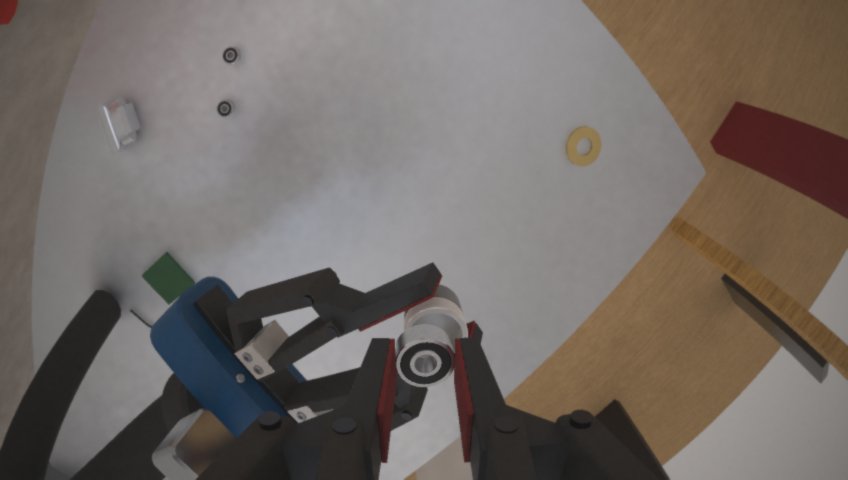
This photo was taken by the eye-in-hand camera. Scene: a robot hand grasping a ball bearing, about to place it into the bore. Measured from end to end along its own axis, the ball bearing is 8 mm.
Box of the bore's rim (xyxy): [408, 312, 462, 360]
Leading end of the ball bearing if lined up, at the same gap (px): [437, 353]
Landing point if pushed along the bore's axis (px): [422, 332]
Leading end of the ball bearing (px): [423, 348]

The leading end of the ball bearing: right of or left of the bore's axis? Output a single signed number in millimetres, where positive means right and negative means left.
-4.2

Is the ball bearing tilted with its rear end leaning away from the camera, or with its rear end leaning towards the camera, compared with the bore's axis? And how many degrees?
Away, 3 degrees
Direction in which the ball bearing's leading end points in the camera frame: [-0.08, -0.26, 0.96]
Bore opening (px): [435, 337]
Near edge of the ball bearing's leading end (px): [421, 324]

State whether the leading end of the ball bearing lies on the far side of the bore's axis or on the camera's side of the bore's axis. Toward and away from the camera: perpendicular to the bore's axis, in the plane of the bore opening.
Camera's side

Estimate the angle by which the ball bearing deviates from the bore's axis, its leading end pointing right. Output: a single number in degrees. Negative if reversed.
-3

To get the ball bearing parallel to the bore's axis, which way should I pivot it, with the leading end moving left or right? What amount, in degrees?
Right, 3 degrees
